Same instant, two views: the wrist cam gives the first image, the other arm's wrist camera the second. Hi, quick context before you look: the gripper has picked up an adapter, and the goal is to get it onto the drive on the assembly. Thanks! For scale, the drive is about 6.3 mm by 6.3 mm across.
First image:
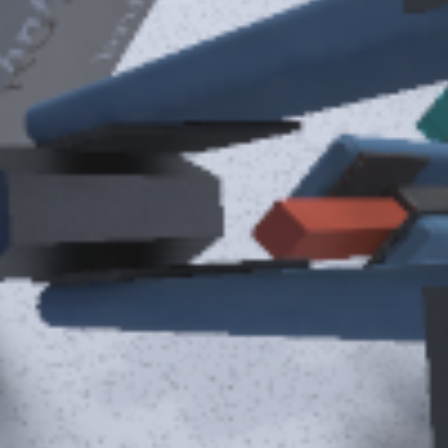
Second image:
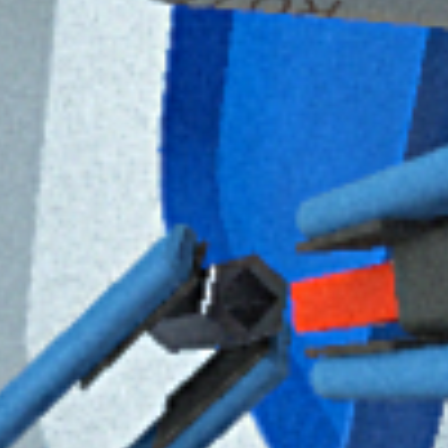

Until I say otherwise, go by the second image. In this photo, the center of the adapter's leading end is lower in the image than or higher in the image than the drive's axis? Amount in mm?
higher, 3 mm

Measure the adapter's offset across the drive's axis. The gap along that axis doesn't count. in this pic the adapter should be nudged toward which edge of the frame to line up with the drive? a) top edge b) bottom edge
b

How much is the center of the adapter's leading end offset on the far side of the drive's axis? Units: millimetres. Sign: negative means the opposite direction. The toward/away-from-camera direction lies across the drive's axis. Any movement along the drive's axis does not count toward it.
-2

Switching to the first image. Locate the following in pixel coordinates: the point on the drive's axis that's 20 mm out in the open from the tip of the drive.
[194, 236]

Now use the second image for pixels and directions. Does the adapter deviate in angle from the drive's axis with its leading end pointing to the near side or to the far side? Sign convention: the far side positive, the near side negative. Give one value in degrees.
0

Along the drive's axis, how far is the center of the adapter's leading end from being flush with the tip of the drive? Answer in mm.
22 mm

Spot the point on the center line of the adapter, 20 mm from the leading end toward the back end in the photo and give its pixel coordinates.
[207, 307]

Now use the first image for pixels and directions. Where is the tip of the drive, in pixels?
[278, 232]

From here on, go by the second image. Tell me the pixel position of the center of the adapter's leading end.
[247, 298]

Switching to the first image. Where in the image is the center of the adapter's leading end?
[182, 210]

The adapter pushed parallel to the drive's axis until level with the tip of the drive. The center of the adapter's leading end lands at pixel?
[274, 208]

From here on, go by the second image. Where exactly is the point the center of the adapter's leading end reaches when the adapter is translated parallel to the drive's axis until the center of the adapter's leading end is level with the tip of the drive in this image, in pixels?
[300, 287]

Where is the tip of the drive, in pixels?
[316, 306]

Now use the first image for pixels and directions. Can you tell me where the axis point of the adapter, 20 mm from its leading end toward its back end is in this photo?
[78, 211]
